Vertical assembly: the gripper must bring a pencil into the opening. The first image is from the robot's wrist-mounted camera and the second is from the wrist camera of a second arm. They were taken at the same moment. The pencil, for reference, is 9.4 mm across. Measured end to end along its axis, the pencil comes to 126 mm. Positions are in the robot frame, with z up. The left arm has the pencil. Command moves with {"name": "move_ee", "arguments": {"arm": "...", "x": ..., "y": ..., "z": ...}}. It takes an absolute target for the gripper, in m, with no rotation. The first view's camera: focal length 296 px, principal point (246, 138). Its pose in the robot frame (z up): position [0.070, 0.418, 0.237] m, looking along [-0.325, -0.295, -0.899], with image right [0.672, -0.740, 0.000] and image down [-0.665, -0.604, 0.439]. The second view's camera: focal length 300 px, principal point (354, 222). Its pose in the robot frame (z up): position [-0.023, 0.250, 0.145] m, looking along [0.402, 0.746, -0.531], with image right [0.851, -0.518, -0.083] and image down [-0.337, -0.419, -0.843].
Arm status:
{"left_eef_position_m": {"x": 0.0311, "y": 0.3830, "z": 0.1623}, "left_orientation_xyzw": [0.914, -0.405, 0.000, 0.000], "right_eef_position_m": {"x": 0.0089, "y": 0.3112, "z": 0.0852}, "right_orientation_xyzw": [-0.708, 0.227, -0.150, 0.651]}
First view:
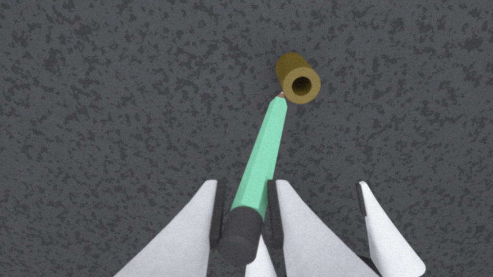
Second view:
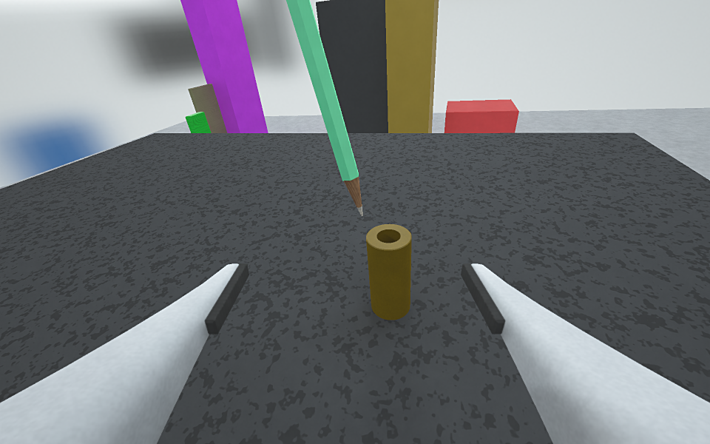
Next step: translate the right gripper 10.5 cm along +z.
{"name": "move_ee", "arguments": {"arm": "right", "x": 0.0089, "y": 0.3112, "z": 0.1902}}
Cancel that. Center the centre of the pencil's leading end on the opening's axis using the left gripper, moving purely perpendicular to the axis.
{"name": "move_ee", "arguments": {"arm": "left", "x": 0.0407, "y": 0.3731, "z": 0.1623}}
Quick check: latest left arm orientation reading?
[0.914, -0.405, 0.000, 0.000]
